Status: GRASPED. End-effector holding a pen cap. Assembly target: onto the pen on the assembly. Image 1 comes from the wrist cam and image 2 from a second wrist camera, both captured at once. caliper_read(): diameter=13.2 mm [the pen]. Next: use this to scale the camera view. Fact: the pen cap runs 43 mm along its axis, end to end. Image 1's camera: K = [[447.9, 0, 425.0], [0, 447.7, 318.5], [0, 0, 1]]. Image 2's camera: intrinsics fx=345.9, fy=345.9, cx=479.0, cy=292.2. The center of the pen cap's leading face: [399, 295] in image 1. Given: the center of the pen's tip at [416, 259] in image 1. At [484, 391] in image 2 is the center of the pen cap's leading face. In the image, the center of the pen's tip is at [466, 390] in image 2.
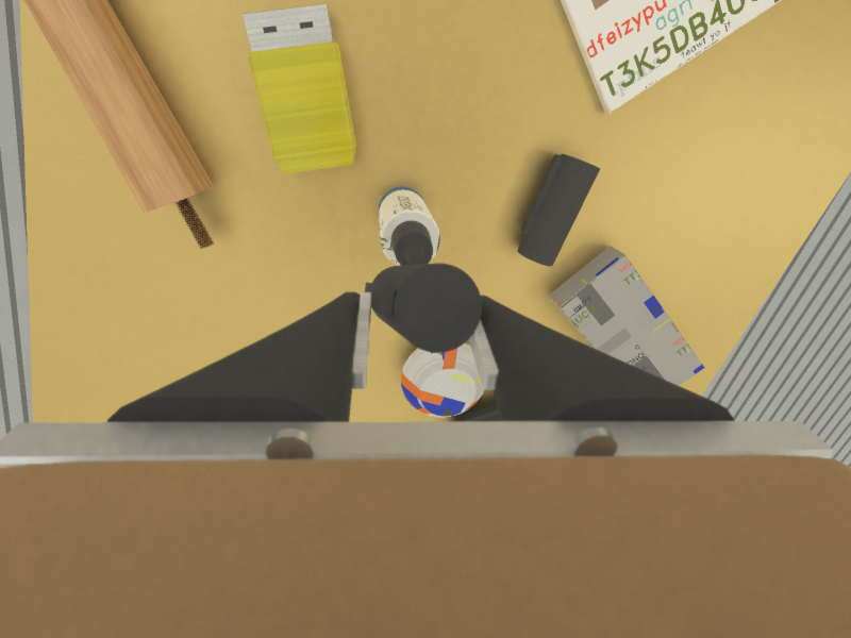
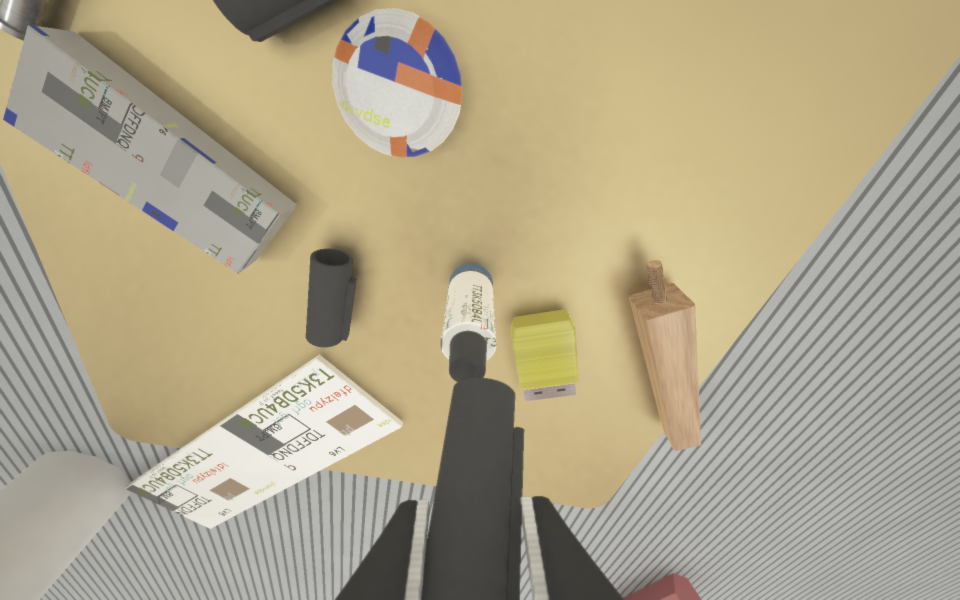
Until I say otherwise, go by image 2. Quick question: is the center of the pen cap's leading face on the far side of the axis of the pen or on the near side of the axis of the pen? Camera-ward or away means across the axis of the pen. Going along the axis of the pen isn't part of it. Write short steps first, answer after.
Image 2: leading end at [484, 391], pen at [466, 390]
Image 1: leading end at [399, 295], pen at [416, 259]
Let g be the gap along the axis, d the offset away from image 2's camera, and s the offset to the right in image 2
s ≈ 5.0 mm
In image 2 it looks 0.2 mm out along the axis: 0.72 g + 0.7 d - 0.02 s = 0.2
In image 1 it looks 8.2 mm out along the axis: 0.32 g - 0.89 d - 0.32 s = 8.2
Solving: g = 8.2 mm, d = -8.0 mm
Final answer: Near side
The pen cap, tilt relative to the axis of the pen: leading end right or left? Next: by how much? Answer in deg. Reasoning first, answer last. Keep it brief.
Leading end at [484, 391]
30 mm back along its center line: [469, 524]
If it were straight, that would be at [485, 508]
The difference has a component of 15.5 px left
At about 4.94 px/mm, that's 15.5 / 4.94 = 3.1 mm
Its rear end leans asin(3.1 / 30) = 6° that way, so its leading end points right
Final answer: 6 degrees right
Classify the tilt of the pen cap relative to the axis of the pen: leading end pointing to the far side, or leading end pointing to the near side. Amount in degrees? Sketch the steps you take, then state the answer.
If it were straight, the pen cap would be seen about 46° from end-on
It's seen about 65° from end-on
Its rear end leans 65 - 46 = 19° to the far side, so its leading end points to the near side
Final answer: 19 degrees to the near side
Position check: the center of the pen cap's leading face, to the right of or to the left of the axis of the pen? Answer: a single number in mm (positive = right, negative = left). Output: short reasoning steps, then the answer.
Leading end at [484, 391], pen at [466, 390]
Gap along the axis ≈ 8.2 mm
Pushed straight on, it lands at [483, 370]
Its miss has a component of 17.1 px right
Scale that way ≈ 3.4 px/mm
Offset = 17.1 / 3.4 = 5.0 mm
Final answer: 5.0
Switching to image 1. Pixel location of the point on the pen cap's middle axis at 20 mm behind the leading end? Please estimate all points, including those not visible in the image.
[413, 300]
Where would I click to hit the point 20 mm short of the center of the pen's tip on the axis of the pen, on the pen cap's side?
[423, 284]
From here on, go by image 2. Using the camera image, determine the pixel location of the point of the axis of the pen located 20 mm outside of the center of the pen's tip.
[463, 450]
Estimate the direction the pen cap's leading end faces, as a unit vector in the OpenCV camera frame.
[0.11, -0.75, 0.65]
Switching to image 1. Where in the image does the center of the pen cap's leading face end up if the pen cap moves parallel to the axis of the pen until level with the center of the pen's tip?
[397, 285]
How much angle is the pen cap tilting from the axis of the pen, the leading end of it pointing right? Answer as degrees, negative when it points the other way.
-11
